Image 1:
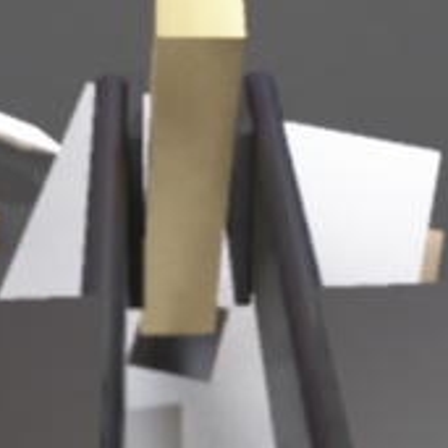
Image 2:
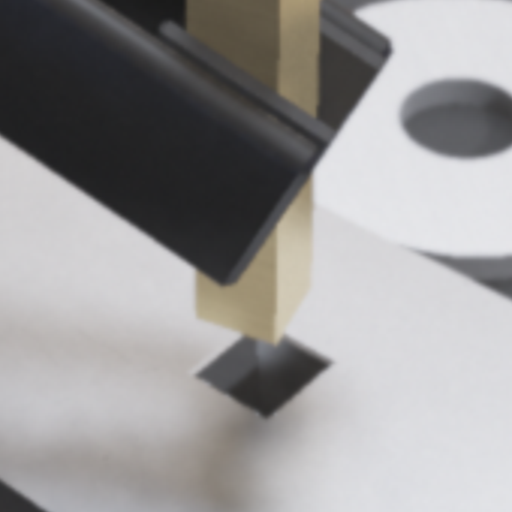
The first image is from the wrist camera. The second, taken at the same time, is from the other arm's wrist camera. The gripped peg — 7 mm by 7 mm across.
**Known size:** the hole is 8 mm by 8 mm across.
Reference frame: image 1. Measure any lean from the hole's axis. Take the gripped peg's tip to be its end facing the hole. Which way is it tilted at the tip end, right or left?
left

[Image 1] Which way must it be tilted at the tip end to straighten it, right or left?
right

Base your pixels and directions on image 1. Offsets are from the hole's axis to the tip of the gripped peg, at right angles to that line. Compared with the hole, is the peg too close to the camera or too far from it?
Too close

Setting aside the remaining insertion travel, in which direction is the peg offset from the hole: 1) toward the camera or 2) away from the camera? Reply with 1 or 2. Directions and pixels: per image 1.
1

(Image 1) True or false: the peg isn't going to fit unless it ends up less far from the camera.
False

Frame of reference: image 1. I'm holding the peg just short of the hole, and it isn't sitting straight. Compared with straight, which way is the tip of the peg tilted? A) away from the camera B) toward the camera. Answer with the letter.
B

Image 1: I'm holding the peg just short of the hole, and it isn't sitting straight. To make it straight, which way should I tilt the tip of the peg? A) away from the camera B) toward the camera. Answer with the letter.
A

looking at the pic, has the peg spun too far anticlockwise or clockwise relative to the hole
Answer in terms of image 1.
anticlockwise
